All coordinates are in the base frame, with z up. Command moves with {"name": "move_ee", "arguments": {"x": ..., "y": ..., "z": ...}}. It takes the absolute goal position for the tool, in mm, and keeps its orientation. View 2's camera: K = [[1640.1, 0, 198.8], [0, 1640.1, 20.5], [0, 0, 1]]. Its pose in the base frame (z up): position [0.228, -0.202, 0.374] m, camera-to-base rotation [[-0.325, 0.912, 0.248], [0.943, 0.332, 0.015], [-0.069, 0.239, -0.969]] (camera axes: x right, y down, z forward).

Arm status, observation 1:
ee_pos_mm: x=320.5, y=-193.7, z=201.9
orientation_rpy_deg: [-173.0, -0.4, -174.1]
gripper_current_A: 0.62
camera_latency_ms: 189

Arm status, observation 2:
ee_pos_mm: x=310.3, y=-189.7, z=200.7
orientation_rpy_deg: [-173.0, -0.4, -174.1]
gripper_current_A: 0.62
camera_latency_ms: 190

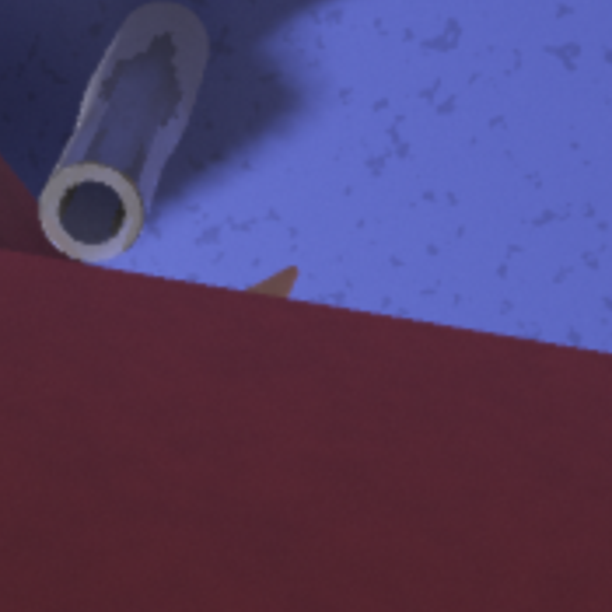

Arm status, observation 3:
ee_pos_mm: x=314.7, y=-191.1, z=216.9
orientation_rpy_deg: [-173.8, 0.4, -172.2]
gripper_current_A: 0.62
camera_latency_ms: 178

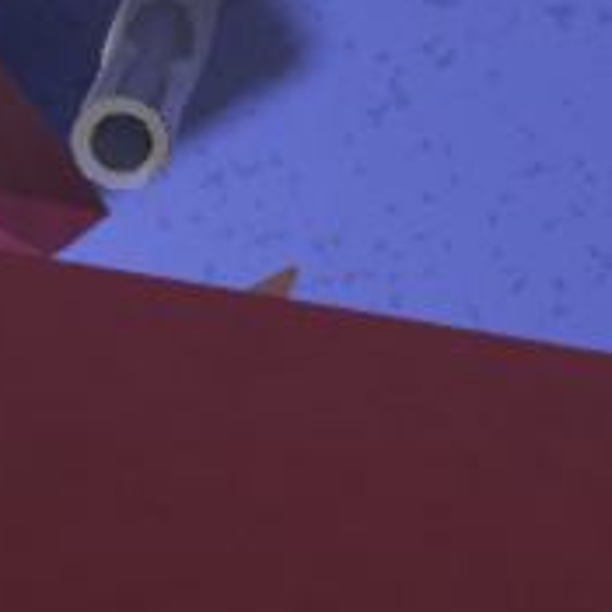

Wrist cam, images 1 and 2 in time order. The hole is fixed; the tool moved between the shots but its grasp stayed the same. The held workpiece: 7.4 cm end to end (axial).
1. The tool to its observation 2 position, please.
{"name": "move_ee", "arguments": {"x": 310.3, "y": -189.7, "z": 200.7}}

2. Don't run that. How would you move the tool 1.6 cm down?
{"name": "move_ee", "arguments": {"x": 314.7, "y": -191.1, "z": 200.9}}
